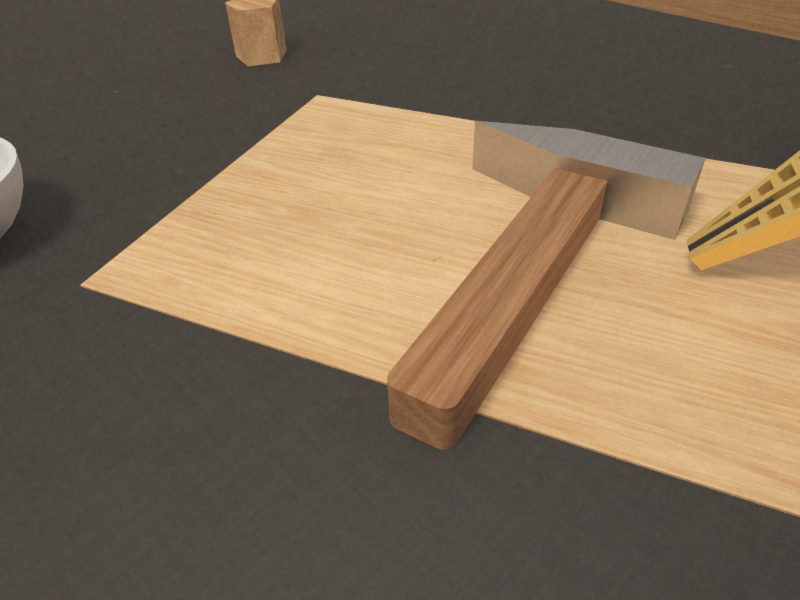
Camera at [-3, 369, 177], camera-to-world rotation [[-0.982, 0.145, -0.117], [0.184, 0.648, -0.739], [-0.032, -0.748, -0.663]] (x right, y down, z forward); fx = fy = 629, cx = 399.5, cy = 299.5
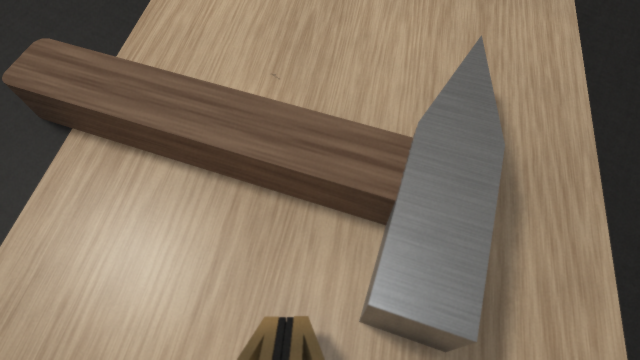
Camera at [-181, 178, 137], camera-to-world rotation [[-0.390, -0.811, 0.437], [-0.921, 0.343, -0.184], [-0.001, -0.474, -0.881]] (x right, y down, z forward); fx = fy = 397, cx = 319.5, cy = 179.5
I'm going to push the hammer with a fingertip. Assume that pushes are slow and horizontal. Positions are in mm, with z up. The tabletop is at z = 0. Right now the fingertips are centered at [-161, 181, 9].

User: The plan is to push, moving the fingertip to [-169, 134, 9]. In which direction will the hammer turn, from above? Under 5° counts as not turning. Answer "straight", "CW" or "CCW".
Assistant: CCW

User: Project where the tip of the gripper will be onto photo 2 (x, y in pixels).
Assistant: [432, 291]

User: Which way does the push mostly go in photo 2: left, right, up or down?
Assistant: right

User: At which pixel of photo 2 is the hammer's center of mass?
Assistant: [416, 192]
